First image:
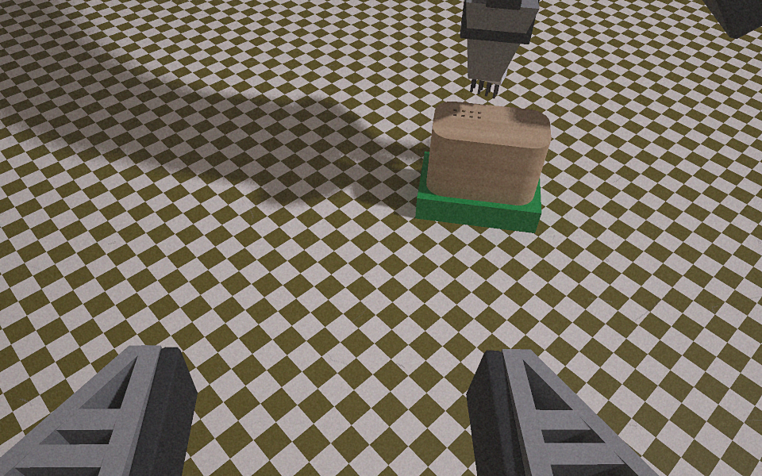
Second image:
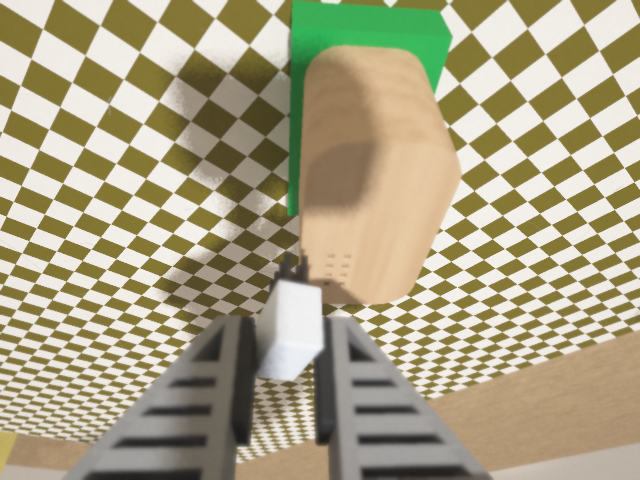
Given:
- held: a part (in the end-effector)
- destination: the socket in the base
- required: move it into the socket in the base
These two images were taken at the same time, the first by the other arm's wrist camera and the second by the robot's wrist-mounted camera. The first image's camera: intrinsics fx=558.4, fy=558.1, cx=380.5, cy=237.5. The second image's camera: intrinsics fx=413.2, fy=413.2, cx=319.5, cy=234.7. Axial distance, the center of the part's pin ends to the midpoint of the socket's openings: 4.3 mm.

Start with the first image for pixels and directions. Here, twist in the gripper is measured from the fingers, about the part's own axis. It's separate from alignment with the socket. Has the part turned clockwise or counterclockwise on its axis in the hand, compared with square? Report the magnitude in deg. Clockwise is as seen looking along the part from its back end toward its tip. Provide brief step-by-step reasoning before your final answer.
Across its tip, its midline runs from [471, 89] to [496, 96]
Square in the fingers, that would run from [470, 91] to [496, 94]
So it's rolled about 17° clockwise
Final answer: 17 degrees clockwise
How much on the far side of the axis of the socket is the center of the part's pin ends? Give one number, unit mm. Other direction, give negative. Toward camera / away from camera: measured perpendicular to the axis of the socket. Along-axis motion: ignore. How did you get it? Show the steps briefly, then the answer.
The first image: tip at [483, 92], socket at [467, 113]
The second image: tip at [288, 269], socket at [336, 271]
Let g be the gap along the axis, d the offset away from the first image's camera, and s the offset to the right in the first image
s ≈ 5.7 mm
In the first image it looks 9.9 mm out along the axis: 0.82 g + 0.57 d - 0.01 s = 9.9
In the second image it looks -9.9 mm across the axis (right is positive): -0.98 d + 0.2 s = -9.9
Solving: g = 4.3 mm, d = 11.3 mm
Final answer: 11.3
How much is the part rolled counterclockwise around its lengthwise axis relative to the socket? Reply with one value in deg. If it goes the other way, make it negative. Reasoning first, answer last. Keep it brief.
Across its tip, its midline runs from [471, 89] to [496, 96]
Matched to the socket, that would run from [470, 91] to [496, 94]
So it's rolled about 17° clockwise
Final answer: -17
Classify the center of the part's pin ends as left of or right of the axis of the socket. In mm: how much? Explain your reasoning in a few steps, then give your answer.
Tip at [483, 92], socket at [467, 113]
Gap along the axis ≈ 4.3 mm
Pushed straight in, it lands at [482, 100]
Its miss has a component of 12.8 px right
Scale that way ≈ 2.27 px/mm
Offset = 12.8 / 2.27 = 5.6 mm
Final answer: 5.6 mm right
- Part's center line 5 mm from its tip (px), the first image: [485, 82]
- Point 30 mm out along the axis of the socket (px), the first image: [477, 51]
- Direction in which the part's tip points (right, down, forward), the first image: [-0.02, 0.67, 0.75]
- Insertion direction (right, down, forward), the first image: [-0.02, 0.67, 0.75]
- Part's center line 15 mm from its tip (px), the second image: [286, 336]
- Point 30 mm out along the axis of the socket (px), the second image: [345, 408]
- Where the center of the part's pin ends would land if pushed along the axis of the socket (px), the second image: [288, 253]
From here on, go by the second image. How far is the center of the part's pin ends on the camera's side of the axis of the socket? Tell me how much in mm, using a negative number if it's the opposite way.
7.1
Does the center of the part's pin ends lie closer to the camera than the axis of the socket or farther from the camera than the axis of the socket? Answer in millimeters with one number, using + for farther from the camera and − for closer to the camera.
-7.1
